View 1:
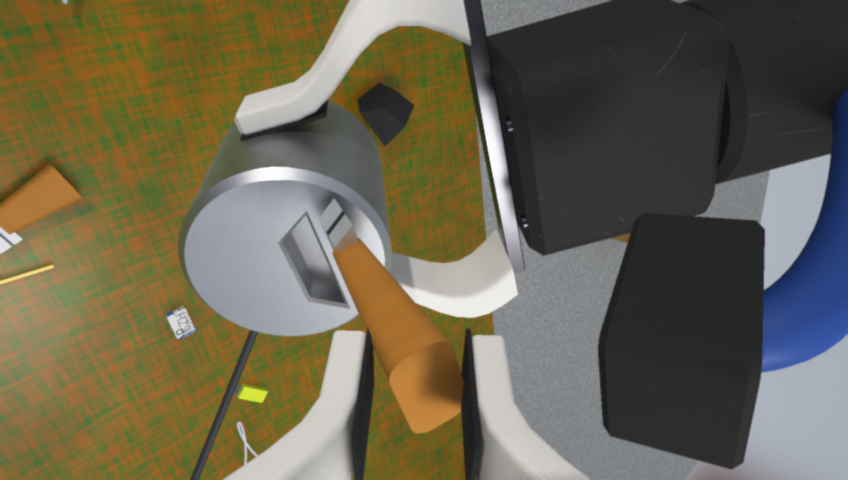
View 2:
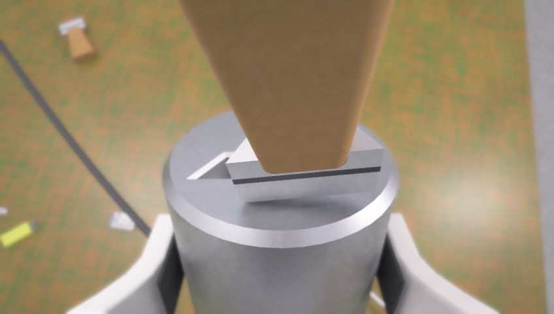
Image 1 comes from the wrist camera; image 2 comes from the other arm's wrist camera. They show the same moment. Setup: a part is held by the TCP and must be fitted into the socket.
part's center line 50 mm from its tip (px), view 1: [418, 369]
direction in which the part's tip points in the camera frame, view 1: [-0.44, -0.54, 0.72]
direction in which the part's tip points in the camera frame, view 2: [0.12, 0.60, 0.79]
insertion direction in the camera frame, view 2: [0.00, 0.82, 0.57]
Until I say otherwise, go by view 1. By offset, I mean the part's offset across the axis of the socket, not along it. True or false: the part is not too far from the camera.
True
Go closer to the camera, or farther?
Farther.
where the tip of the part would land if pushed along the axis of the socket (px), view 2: [306, 195]
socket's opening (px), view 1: [311, 268]
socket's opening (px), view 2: [267, 164]
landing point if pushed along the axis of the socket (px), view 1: [339, 234]
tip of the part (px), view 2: [306, 185]
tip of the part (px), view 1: [339, 239]
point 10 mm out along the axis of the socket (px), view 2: [266, 128]
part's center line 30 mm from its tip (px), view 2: [295, 73]
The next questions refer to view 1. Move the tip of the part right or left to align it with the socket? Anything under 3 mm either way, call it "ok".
left
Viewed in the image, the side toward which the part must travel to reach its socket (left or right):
Left
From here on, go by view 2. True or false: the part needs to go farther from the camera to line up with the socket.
True
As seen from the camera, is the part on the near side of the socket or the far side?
near
